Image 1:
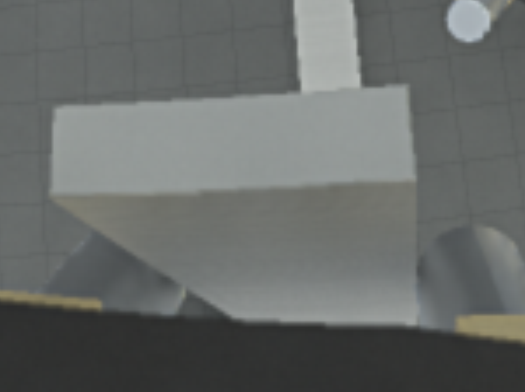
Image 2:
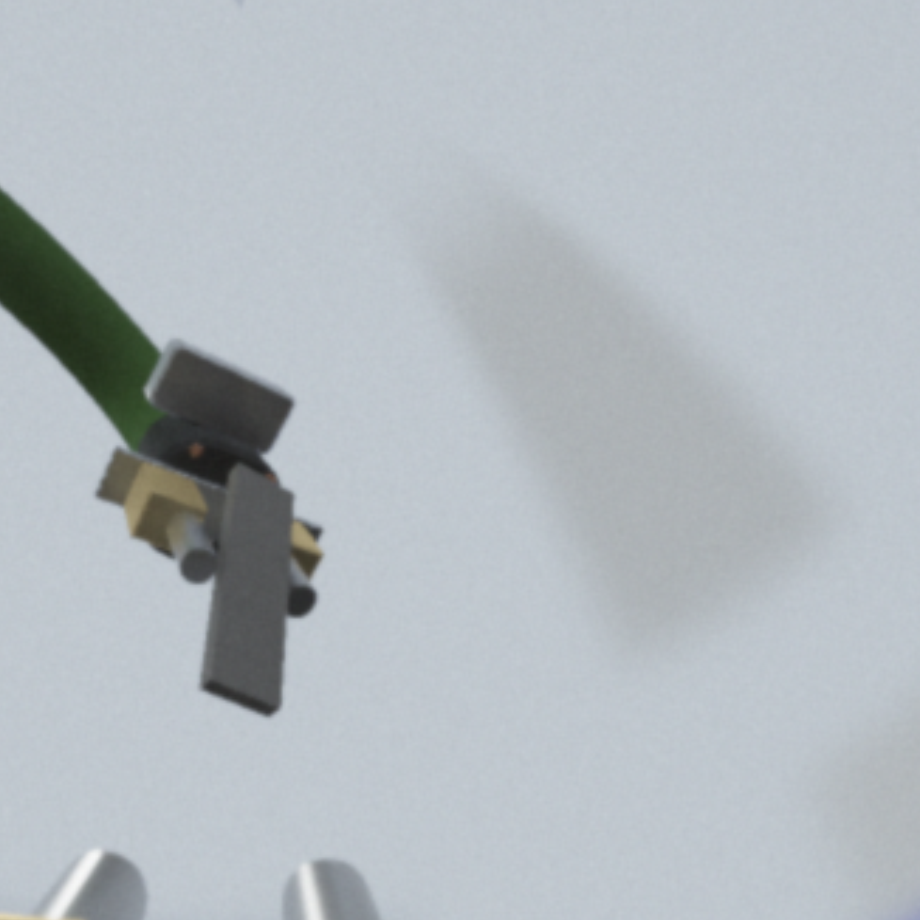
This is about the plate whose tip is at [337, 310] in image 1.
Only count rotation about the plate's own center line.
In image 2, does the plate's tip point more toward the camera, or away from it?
Toward
